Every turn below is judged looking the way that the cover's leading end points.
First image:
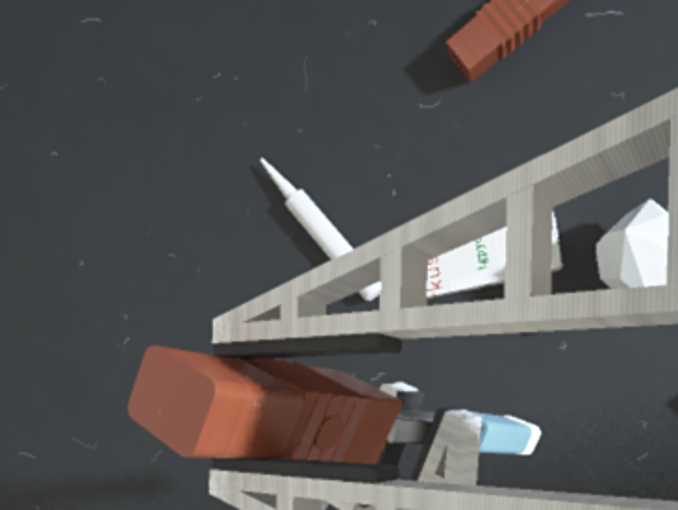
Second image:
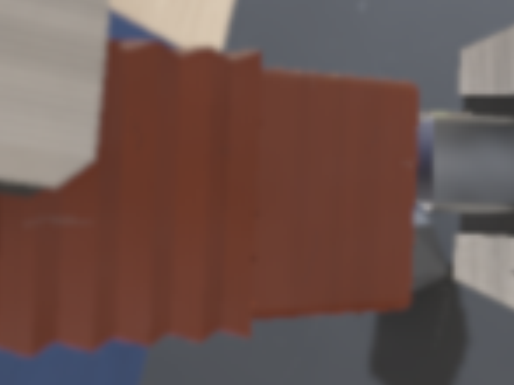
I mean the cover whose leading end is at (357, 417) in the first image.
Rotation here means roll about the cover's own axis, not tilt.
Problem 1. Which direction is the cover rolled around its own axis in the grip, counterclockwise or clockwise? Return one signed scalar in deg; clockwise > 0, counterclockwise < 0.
24
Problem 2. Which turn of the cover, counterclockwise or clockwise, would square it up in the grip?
Counterclockwise
